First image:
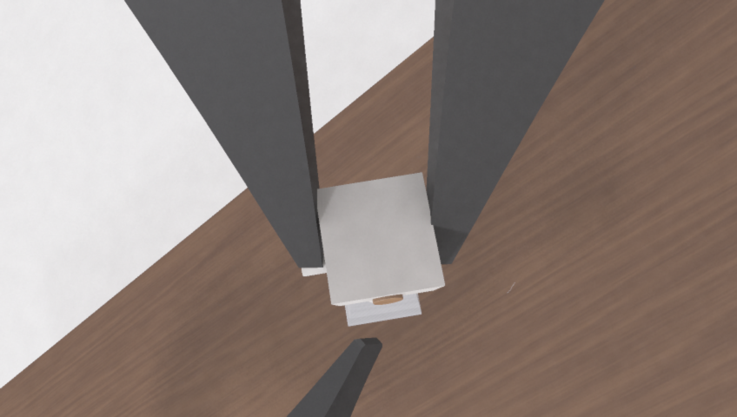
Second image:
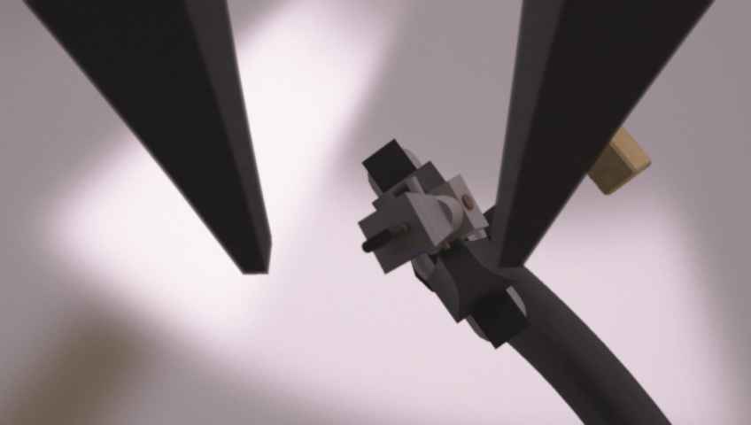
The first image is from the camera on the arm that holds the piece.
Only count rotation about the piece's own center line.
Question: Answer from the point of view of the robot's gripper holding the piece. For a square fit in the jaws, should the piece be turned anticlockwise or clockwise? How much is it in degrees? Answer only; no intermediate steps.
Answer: clockwise, 8.0°
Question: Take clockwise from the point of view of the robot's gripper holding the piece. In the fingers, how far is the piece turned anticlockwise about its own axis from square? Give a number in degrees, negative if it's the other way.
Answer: +8.0
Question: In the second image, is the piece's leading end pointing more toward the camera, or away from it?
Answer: toward
